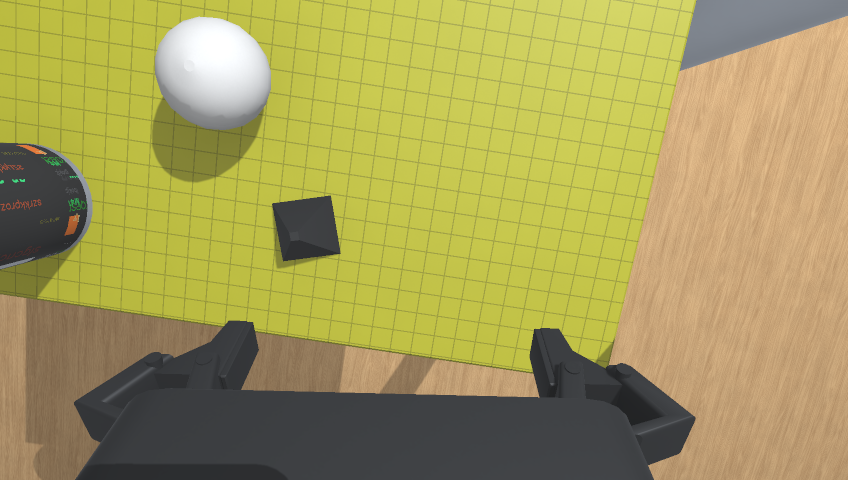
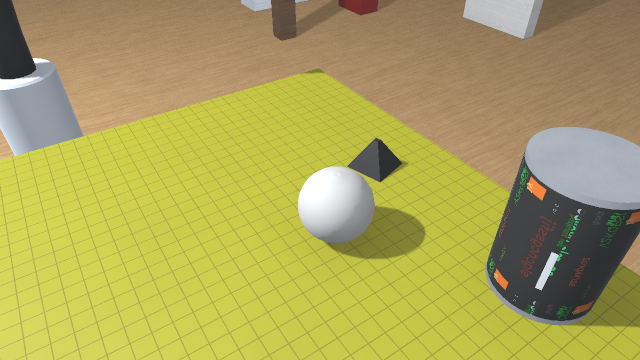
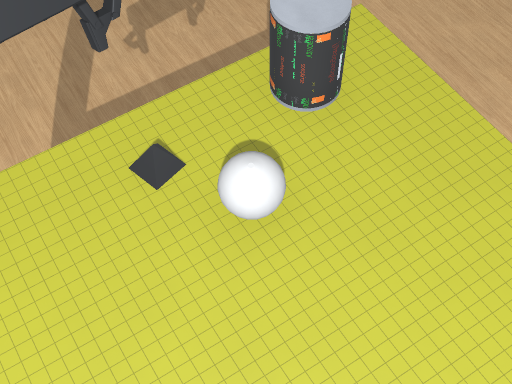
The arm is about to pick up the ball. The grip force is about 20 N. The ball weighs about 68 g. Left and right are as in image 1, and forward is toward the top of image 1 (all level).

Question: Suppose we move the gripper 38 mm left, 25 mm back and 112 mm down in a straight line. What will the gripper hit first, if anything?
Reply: Nothing
